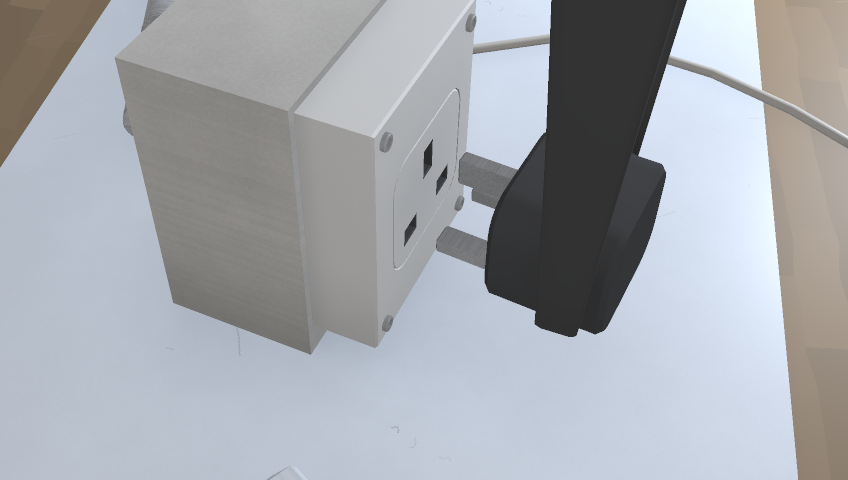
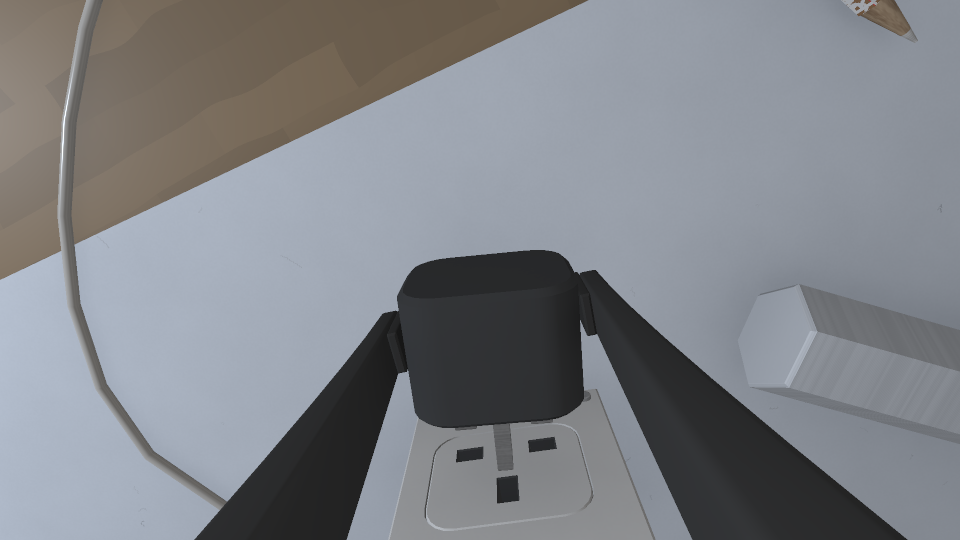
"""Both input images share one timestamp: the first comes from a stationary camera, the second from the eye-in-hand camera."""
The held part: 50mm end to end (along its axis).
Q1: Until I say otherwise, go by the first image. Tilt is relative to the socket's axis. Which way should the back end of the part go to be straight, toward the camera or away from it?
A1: Away from the camera, by 3°.

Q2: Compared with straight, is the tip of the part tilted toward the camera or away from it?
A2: The tip is tilted 3° away from the camera.

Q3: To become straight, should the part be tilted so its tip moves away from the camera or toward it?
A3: It should be tilted so its tip moves toward the camera.

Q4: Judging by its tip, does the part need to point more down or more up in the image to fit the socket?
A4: down

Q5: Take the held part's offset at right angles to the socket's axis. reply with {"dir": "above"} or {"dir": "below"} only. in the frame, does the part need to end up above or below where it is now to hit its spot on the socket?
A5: {"dir": "below"}

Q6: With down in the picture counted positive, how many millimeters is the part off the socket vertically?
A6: -1 mm

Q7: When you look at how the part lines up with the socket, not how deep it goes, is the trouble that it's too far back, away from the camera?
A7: No
